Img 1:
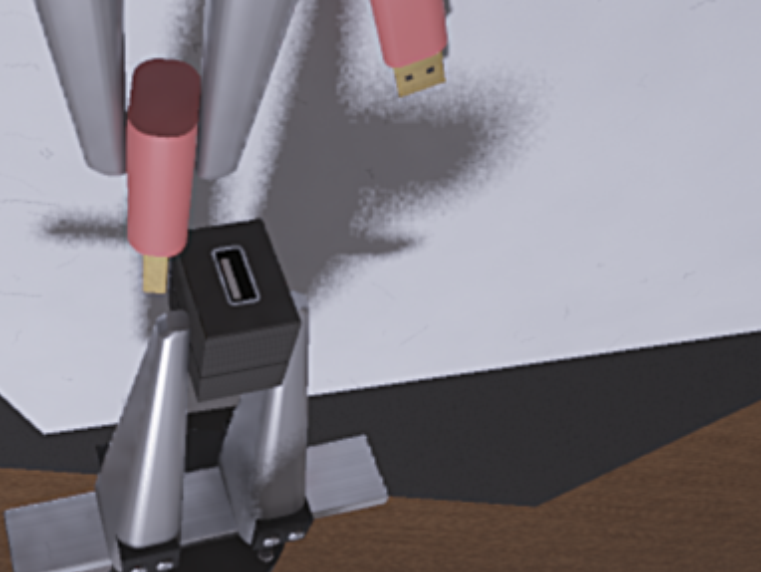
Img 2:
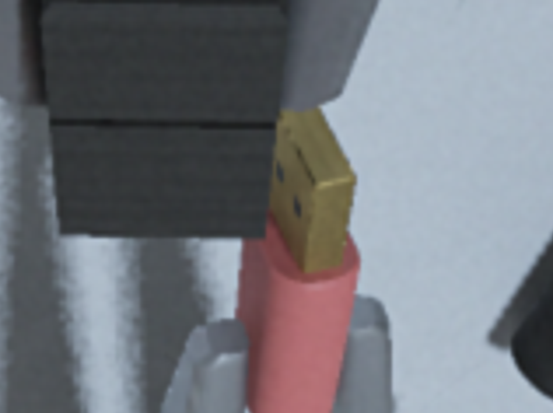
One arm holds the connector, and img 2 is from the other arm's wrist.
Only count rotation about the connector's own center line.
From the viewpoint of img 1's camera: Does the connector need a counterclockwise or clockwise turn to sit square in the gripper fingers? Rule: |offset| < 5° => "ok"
ok

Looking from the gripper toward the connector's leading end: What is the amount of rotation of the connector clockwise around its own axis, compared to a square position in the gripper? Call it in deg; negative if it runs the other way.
+3
